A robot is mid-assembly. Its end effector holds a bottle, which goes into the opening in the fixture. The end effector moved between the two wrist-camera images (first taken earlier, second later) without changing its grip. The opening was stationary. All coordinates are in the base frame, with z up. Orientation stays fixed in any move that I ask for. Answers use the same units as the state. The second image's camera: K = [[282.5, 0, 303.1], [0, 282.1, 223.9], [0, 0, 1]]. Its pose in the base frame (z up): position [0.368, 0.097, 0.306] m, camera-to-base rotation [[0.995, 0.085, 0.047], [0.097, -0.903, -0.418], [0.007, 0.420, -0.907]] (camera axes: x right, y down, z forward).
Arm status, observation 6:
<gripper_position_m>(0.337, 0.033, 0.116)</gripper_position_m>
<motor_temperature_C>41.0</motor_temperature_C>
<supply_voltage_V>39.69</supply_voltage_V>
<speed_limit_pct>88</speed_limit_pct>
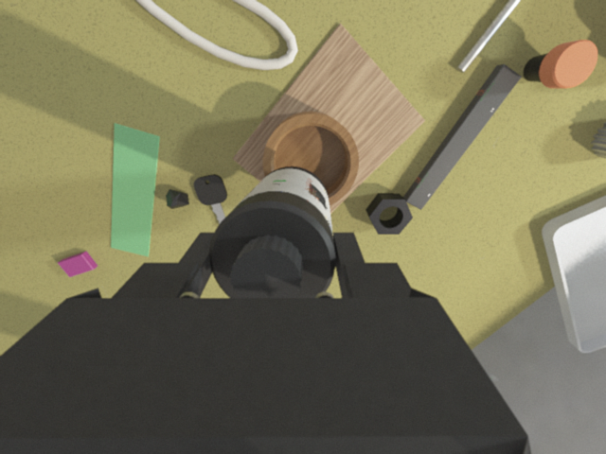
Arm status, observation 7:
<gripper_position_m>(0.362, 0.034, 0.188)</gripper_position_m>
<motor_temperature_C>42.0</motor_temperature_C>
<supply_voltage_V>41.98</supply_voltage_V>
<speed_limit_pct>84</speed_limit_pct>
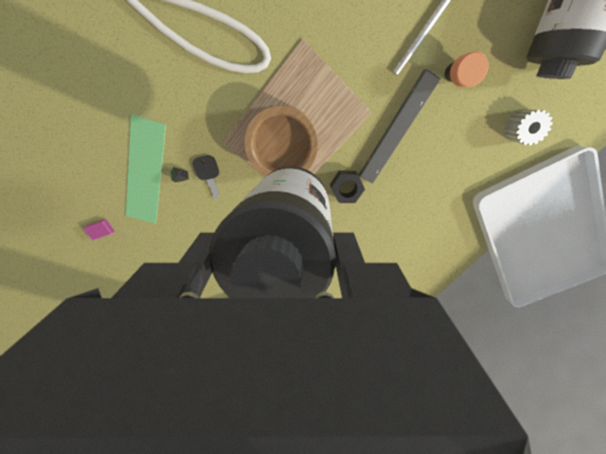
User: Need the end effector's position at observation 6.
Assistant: (0.337, 0.033, 0.116)
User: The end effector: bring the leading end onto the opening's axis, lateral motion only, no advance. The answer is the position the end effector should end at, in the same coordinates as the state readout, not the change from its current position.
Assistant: (0.347, 0.058, 0.188)
